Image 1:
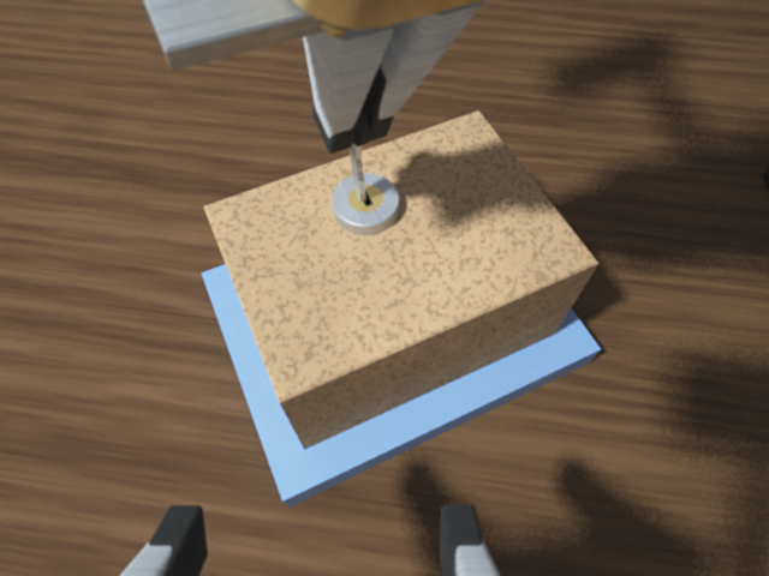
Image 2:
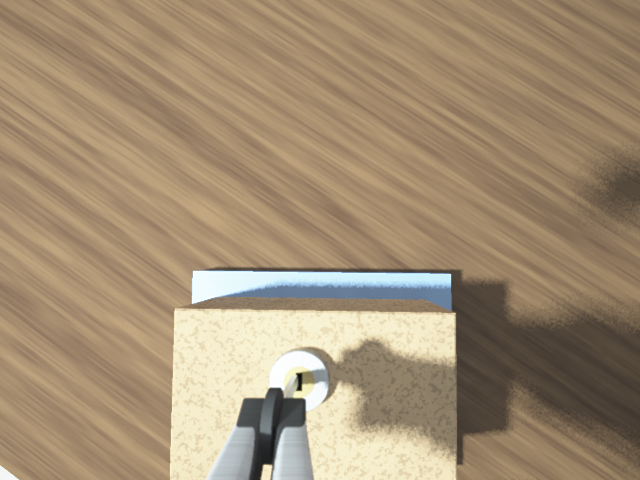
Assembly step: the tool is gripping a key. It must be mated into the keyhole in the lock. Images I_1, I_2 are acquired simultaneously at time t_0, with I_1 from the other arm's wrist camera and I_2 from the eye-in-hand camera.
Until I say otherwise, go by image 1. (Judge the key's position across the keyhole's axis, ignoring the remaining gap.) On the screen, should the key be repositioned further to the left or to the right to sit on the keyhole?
It should be repositioned further to the right.

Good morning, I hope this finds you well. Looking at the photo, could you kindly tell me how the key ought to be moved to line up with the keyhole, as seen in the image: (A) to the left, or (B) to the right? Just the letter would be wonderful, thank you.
B

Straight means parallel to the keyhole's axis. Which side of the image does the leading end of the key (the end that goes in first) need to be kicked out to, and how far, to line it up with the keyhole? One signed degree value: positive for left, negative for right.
2°
